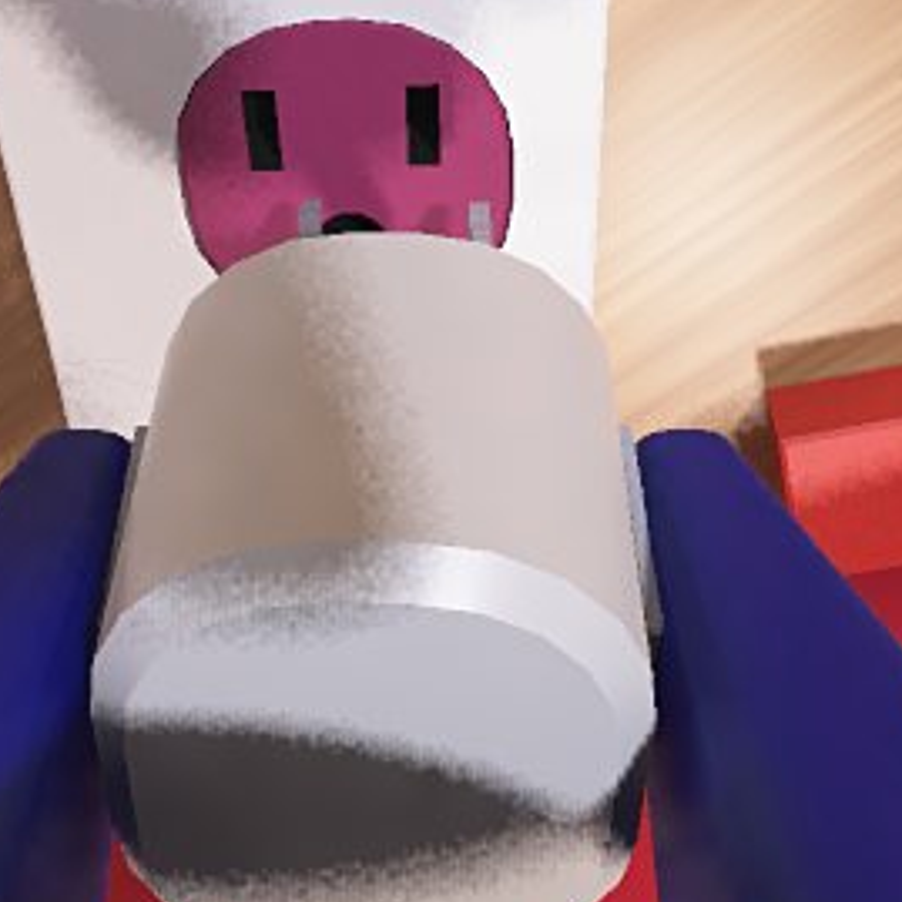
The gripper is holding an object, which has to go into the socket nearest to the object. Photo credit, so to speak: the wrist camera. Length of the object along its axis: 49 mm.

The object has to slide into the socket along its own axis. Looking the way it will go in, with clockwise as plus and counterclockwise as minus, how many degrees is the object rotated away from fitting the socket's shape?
+2°
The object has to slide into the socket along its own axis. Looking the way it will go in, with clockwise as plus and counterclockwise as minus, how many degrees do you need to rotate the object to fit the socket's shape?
-2°
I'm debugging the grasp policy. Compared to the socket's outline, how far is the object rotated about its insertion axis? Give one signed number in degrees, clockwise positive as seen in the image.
2°
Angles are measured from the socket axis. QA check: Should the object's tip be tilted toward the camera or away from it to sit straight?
The tip should be tilted 3° toward the camera.
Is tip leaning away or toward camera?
away
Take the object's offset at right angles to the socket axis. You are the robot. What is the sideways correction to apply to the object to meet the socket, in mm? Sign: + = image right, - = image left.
-4.2 mm
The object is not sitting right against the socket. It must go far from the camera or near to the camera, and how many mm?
Near to the camera, by 4.4 mm.
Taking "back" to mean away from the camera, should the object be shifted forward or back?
forward
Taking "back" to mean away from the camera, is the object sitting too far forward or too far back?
too far back
